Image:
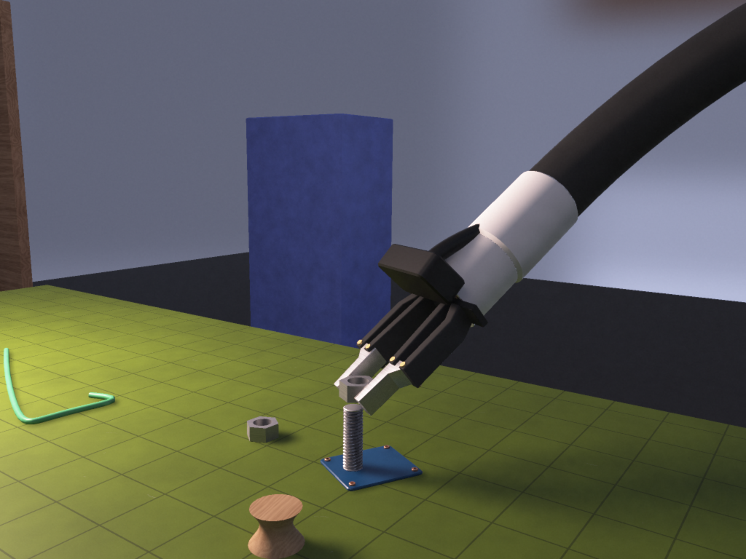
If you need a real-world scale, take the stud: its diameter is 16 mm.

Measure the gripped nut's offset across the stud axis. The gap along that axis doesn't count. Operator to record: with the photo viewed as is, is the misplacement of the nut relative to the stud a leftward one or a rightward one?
Rightward
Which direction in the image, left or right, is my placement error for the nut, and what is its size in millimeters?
Right, 3.7 mm
